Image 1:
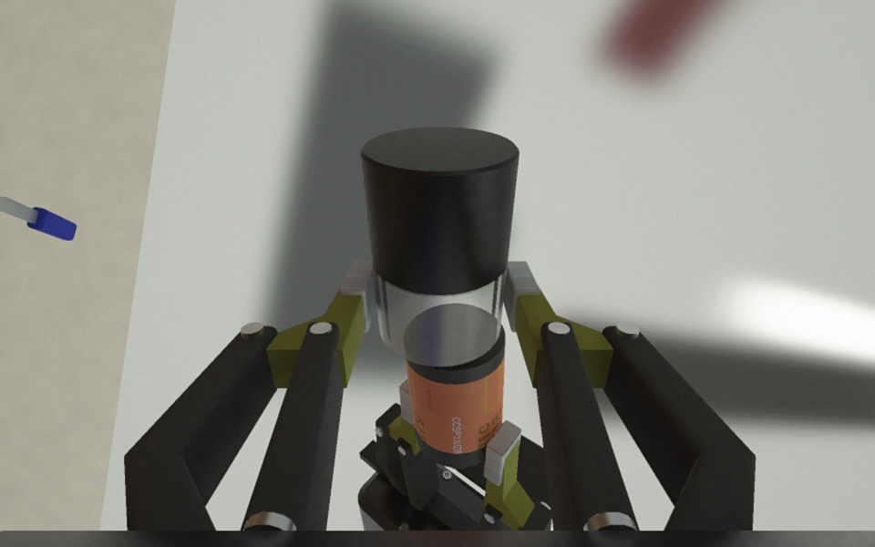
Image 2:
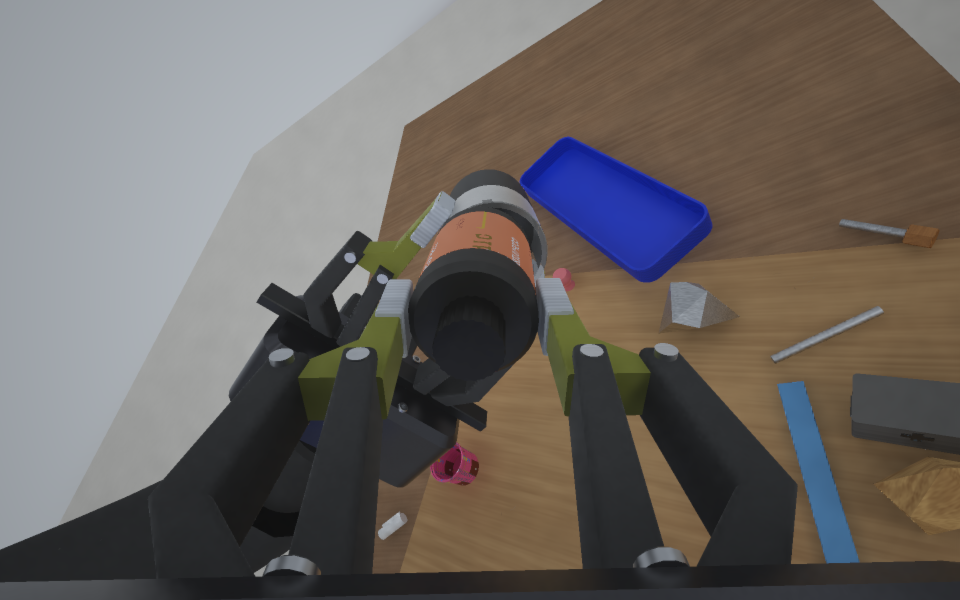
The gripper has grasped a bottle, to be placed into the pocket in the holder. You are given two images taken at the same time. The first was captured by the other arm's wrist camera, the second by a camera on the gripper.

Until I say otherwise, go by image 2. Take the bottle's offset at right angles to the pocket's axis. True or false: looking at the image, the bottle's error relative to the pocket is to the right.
False
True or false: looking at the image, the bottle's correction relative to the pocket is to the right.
True
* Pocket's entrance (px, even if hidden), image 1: x=439, y=322
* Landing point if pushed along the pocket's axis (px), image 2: x=482, y=249
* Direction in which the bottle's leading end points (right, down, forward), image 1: [-0.05, -0.86, -0.51]
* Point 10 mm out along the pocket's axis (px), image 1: x=439, y=344
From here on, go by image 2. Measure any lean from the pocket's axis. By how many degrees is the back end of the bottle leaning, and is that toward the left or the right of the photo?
4°, toward the left.
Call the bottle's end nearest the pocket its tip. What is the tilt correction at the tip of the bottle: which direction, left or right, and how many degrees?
Left, 4°
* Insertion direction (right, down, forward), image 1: [0.00, -0.83, -0.55]
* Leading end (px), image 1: x=453, y=329
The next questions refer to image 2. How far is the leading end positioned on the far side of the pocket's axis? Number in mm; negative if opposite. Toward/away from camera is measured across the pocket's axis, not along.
-3
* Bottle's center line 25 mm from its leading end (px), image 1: x=456, y=383
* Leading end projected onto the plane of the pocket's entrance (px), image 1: x=453, y=324
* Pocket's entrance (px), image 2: x=493, y=255
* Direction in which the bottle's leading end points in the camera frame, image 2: [0.05, -0.46, 0.89]
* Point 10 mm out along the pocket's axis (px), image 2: x=494, y=266
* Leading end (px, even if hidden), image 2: x=482, y=251
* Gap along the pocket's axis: 2 mm
